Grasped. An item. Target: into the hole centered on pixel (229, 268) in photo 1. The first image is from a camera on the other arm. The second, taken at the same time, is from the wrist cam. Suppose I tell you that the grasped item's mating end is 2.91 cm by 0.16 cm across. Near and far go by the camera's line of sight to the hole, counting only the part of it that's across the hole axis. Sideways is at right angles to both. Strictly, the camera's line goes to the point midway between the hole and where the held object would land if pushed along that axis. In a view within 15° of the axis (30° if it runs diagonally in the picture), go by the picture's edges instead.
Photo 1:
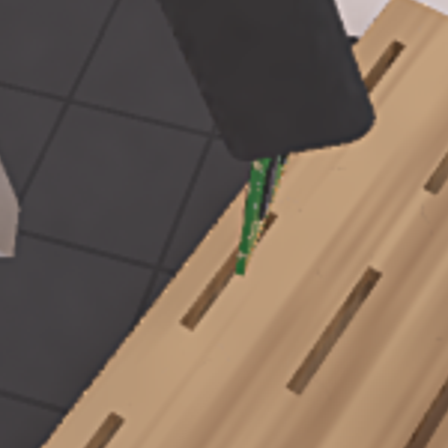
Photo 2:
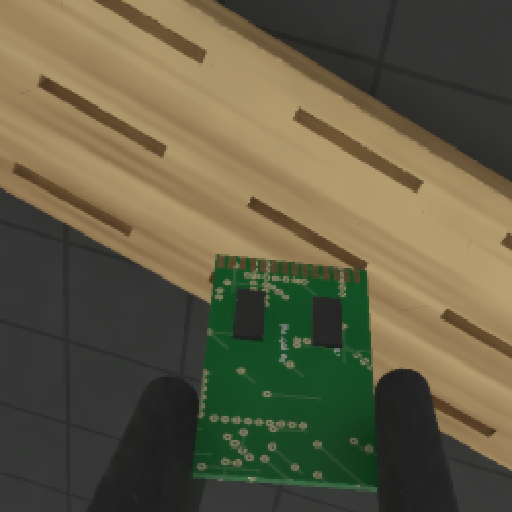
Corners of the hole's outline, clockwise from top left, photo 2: [298, 106], [424, 181], [416, 193], [292, 119]
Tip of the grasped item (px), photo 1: [262, 217]
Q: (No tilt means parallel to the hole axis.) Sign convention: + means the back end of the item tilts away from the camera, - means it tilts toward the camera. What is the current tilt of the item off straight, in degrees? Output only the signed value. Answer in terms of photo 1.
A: +12
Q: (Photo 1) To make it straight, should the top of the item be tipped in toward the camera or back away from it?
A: It should be tipped 12 degrees in toward the camera.
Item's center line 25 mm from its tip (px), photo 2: [289, 359]
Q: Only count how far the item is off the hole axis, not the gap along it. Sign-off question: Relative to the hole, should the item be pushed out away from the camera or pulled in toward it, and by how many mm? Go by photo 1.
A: Out away from the camera, 8 mm
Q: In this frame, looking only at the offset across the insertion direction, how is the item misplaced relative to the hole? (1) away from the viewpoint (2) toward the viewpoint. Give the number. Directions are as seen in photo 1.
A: 2
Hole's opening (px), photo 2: [358, 150]
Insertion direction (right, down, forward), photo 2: [0.21, -0.62, 0.75]
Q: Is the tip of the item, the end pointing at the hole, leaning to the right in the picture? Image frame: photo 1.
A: No
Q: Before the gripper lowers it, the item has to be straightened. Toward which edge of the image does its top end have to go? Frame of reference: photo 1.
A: Left
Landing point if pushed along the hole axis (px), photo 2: [330, 185]
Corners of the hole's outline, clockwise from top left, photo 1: [265, 208], [278, 216], [192, 331], [178, 323]
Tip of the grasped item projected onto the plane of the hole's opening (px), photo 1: [270, 299]
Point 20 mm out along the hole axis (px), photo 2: [337, 195]
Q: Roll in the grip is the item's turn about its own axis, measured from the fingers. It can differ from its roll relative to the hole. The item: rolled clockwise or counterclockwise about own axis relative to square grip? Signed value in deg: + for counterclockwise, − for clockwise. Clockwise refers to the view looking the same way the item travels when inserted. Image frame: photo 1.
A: -11
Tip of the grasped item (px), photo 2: [291, 264]
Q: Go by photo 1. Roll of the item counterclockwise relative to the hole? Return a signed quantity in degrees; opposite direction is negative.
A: 18
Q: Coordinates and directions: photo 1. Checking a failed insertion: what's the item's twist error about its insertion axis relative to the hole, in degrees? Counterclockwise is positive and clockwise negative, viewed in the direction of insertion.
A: 18°
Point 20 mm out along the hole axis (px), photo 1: [222, 218]
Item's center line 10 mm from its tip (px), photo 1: [269, 178]
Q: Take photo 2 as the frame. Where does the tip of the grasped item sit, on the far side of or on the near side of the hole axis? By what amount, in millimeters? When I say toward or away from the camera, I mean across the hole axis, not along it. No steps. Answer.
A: 11 mm to the far side
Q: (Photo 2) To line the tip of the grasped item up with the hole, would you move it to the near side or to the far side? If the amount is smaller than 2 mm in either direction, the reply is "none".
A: Near side
